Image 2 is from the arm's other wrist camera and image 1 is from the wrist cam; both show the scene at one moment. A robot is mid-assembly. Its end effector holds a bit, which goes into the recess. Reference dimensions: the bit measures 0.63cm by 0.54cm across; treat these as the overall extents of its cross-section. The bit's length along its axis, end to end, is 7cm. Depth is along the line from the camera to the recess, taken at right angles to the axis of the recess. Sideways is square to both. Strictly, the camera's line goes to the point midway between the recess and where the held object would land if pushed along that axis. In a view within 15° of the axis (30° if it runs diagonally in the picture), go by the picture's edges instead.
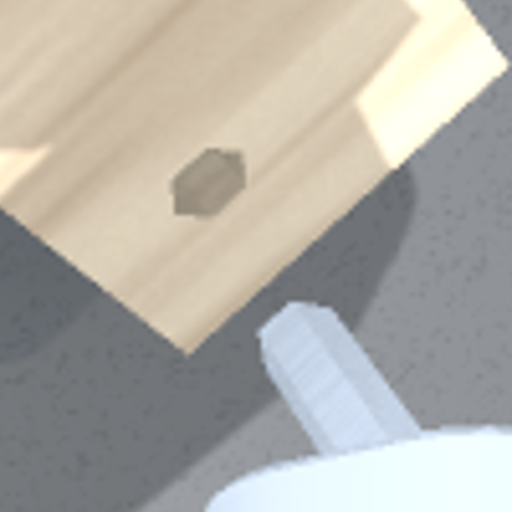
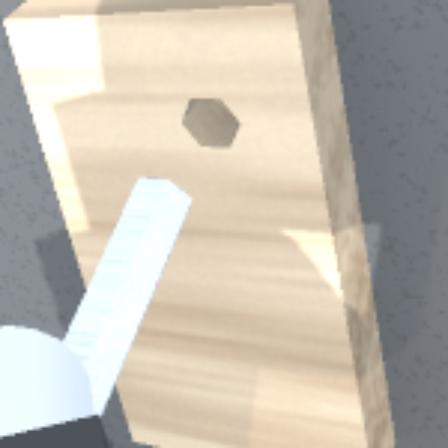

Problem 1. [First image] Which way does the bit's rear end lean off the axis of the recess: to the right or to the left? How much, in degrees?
2 degrees left
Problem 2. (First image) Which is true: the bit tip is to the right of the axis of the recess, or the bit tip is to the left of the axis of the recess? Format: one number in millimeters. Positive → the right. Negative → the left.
-1.8
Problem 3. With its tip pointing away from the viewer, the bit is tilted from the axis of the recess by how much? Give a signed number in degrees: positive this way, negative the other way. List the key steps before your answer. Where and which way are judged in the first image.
Tip at [296, 336]
10 mm back along its center line: [345, 407]
If it were straight, that would be at [368, 429]
The difference has a component of 25.9 px toward the viewer
At about 8.59 px/mm, that's 25.9 / 8.59 = 3.0 mm
Its rear end leans asin(3.0 / 10) = 17° that way, so its tip points away from the viewer
So: 17
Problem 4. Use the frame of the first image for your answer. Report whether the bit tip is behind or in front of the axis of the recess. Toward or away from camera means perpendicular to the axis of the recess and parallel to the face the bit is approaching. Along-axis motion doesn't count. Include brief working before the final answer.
The first image: tip at [296, 336], recess at [209, 183]
The second image: tip at [164, 194], recess at [210, 123]
Let g be the gap along the axis, d the offset away from the first image's camera, and s the offset to the right in the first image
s ≈ -1.8 mm
In the first image it looks 12.1 mm out along the axis: 0.73 g + 0.68 d + 0.01 s = 12.1
In the second image it looks 8.0 mm out along the axis: 0.62 g - 0.63 d + 0.47 s = 8.0
Solving: g = 15.5 mm, d = 1.2 mm
So: behind
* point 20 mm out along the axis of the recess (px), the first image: [342, 353]
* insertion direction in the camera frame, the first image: [-0.47, -0.65, 0.60]
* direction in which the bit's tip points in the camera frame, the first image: [-0.31, -0.50, 0.81]
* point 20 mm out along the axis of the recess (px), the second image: [128, 227]
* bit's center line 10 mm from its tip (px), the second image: [126, 278]
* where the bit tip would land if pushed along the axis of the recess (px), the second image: [225, 115]
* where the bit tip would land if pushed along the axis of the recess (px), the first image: [197, 206]
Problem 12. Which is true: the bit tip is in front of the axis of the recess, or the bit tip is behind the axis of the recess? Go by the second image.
in front
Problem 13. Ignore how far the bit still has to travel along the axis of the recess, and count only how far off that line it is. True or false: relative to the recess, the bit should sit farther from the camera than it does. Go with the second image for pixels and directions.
True
